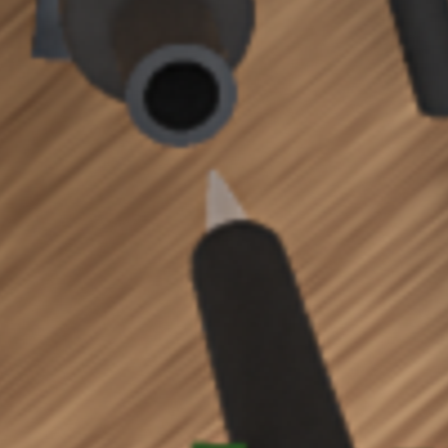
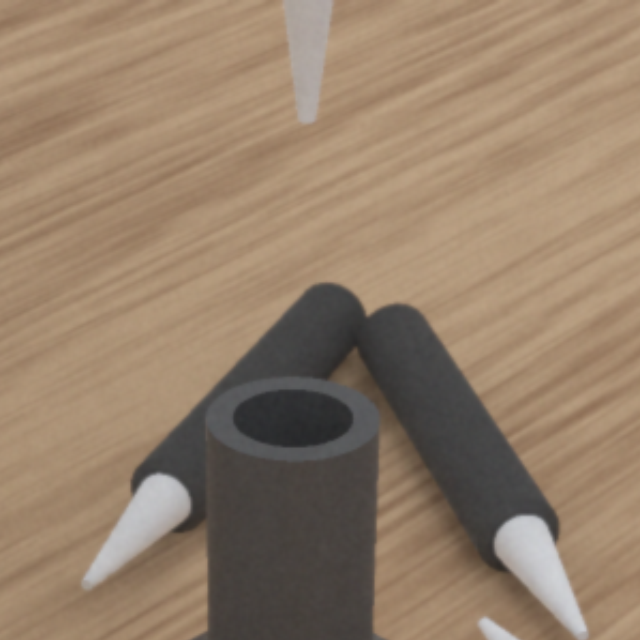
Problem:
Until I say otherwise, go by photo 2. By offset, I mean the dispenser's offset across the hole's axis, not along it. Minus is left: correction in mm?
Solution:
-0.8 mm

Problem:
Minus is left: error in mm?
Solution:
0.8 mm
